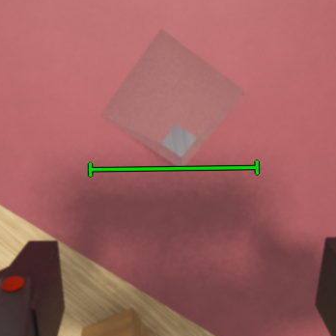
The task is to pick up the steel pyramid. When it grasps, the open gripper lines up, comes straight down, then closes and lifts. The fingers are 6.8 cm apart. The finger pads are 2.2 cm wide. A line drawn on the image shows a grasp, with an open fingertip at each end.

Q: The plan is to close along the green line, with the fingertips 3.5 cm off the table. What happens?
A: It slips out as the fingers close.
